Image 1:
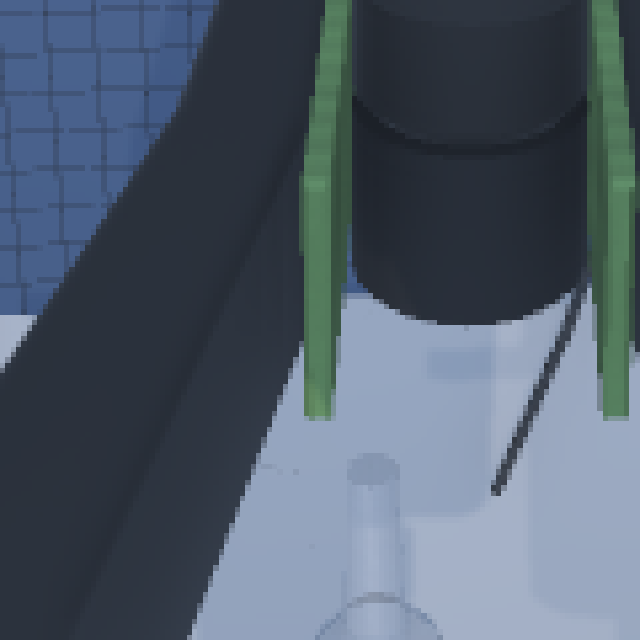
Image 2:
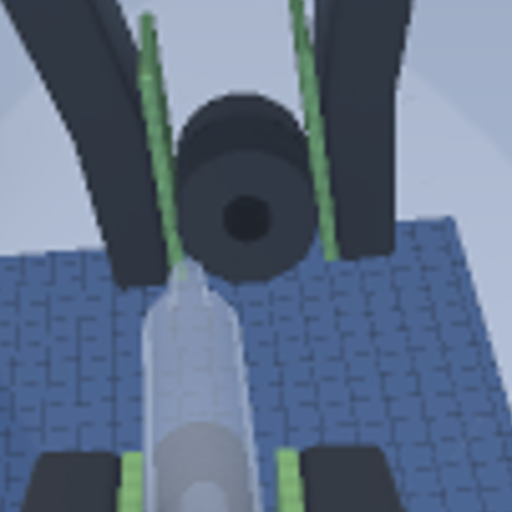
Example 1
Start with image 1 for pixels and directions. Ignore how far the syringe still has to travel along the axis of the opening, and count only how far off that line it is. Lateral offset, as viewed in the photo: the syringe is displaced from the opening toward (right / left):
Left
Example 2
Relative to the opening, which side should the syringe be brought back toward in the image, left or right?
Right
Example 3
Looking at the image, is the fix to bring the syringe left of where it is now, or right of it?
The fix is to bring it right.
